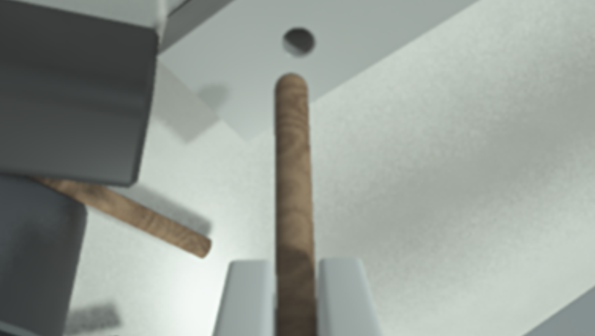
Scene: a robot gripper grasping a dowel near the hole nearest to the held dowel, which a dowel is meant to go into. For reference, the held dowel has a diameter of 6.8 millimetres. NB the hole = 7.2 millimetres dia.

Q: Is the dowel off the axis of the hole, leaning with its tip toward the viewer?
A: Yes
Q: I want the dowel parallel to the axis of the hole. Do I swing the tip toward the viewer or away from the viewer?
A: Away
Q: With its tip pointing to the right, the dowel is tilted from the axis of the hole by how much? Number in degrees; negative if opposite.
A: +2
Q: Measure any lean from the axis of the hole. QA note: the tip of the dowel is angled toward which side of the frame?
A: Right
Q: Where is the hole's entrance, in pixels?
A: (298, 42)
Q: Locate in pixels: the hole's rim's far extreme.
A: (298, 56)
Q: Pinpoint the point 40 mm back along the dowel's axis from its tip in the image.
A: (295, 269)
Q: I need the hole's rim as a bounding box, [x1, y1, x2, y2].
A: [281, 28, 314, 56]
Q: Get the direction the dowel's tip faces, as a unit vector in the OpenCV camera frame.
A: [-0.02, -0.87, 0.50]
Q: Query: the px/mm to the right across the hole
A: 4.6
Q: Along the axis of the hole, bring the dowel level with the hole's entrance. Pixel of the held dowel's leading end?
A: (289, 42)
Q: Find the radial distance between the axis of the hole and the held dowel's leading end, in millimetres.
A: 2.0 mm
